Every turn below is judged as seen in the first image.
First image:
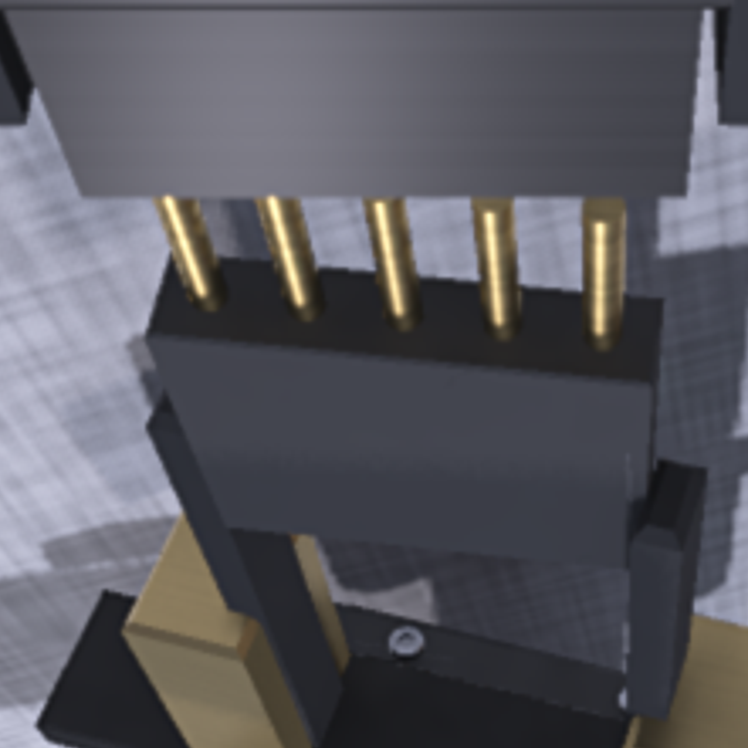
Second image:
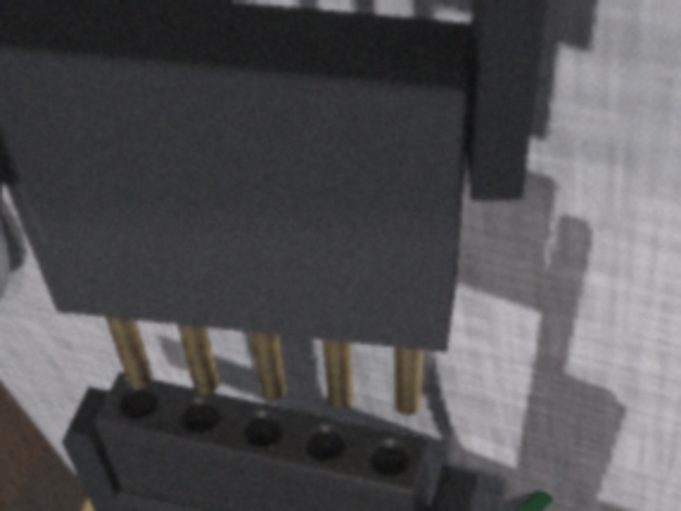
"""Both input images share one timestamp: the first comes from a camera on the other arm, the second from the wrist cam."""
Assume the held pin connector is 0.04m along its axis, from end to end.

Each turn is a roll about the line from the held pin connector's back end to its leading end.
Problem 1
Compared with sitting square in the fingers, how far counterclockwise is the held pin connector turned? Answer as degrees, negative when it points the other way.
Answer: 8.9
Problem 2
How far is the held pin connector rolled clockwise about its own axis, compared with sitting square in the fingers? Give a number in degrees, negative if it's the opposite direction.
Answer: -8.9
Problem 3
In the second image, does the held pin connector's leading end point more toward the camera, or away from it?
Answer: away
